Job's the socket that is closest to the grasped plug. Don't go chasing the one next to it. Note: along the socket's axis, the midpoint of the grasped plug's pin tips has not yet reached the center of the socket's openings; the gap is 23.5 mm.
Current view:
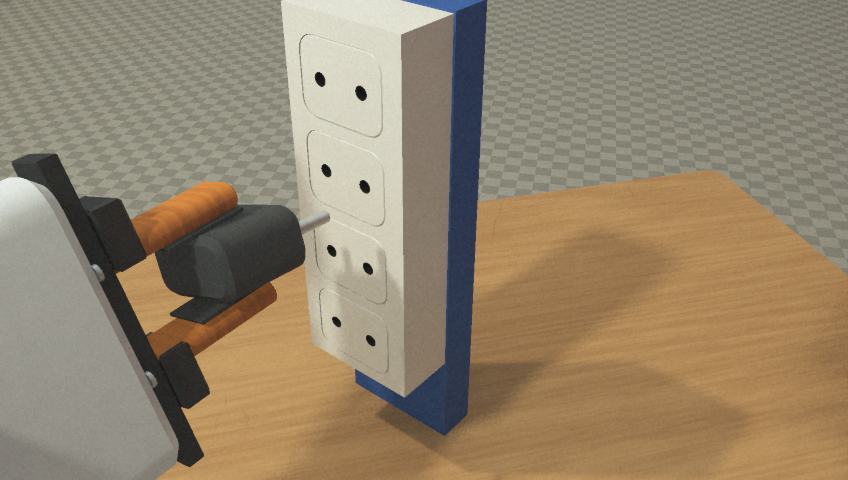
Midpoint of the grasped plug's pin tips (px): (307, 215)
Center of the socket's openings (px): (345, 178)
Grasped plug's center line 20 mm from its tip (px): (263, 235)
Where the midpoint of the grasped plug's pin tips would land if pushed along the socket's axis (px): (354, 188)
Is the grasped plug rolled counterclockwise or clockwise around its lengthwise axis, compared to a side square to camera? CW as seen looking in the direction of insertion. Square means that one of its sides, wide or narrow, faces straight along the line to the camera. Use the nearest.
Clockwise
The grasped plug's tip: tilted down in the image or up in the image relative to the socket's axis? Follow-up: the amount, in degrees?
3° down
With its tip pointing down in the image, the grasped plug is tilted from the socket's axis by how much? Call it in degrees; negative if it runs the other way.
+3
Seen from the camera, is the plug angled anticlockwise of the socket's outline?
Yes
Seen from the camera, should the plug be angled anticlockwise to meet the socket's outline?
No
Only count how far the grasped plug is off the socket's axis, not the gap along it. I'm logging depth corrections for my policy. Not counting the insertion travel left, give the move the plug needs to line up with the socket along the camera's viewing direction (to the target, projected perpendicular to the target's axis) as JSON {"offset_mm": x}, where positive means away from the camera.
{"offset_mm": 2}
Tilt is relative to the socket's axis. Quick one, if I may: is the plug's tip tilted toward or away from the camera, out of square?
Away
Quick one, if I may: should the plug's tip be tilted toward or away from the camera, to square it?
Toward
